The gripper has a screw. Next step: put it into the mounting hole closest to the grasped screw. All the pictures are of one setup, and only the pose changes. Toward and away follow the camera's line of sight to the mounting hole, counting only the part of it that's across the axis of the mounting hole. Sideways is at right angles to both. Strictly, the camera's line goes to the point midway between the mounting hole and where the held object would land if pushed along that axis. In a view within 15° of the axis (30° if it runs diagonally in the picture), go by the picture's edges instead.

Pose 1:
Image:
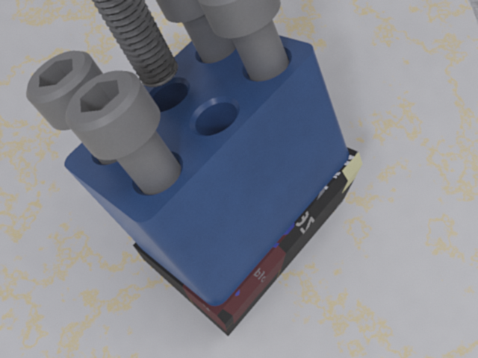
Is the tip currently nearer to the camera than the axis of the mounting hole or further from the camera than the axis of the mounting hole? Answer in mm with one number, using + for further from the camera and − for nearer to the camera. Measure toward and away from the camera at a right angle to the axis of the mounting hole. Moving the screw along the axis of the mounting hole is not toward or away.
5
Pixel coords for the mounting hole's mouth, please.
[167, 94]
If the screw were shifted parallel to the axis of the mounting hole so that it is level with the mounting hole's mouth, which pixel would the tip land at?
[168, 86]

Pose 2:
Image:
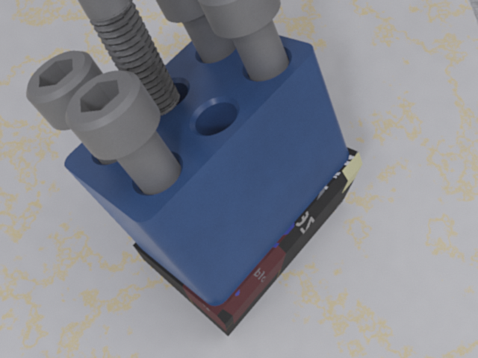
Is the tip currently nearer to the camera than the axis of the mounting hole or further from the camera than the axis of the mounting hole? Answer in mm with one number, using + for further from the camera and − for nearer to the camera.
-5
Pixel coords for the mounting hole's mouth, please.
[167, 94]
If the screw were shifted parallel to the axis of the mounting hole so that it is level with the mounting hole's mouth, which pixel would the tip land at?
[161, 104]

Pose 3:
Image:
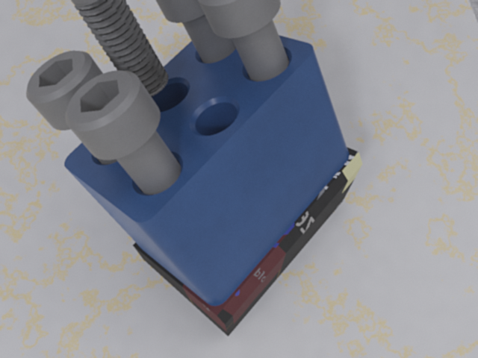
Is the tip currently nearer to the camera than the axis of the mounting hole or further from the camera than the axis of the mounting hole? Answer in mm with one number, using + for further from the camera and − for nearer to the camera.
6
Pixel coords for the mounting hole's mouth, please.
[167, 94]
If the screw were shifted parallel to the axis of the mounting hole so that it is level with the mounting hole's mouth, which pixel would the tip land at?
[156, 93]

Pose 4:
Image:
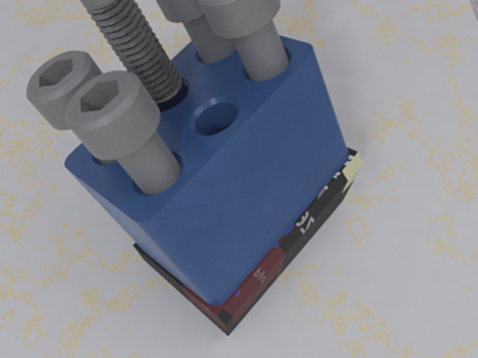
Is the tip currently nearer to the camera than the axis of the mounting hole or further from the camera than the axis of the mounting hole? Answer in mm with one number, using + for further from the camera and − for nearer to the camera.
0
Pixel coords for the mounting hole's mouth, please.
[167, 94]
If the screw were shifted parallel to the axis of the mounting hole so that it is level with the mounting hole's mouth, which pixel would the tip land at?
[167, 94]

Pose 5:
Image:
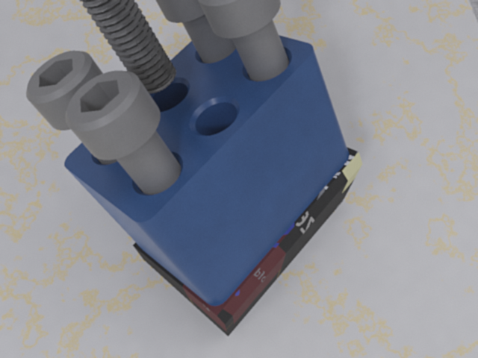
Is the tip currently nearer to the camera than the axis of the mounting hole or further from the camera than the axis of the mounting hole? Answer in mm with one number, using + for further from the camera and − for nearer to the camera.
0
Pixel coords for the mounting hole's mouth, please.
[167, 94]
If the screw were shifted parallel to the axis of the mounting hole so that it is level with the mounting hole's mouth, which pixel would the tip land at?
[167, 94]
